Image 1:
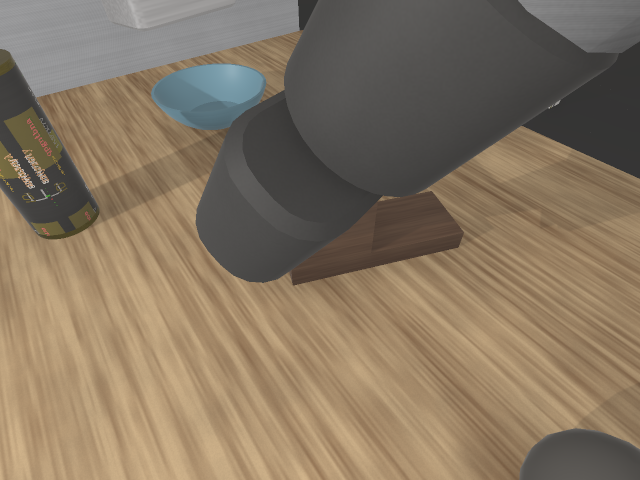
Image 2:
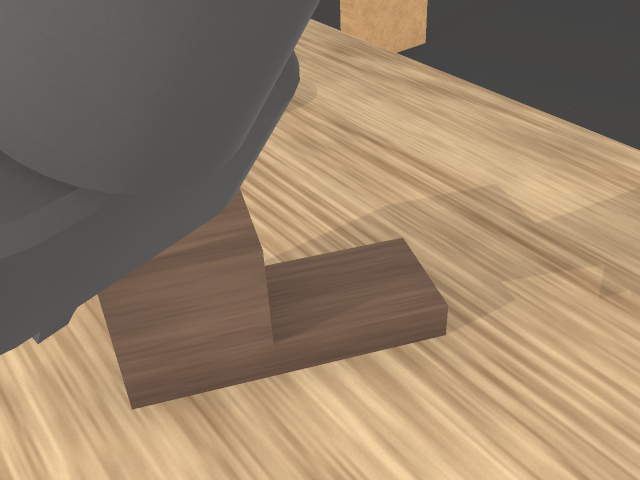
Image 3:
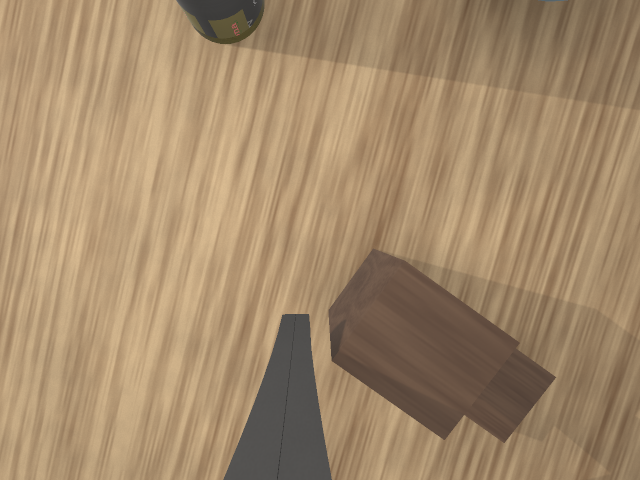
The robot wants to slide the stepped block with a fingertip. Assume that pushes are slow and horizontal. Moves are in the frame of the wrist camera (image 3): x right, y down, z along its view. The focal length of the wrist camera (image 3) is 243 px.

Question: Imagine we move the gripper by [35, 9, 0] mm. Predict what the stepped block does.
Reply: It slides along with almost no turn.

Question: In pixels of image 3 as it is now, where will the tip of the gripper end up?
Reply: [368, 337]

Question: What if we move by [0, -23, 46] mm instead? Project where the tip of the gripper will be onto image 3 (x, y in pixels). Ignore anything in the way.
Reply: [303, 262]

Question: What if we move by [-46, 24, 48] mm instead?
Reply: [236, 331]
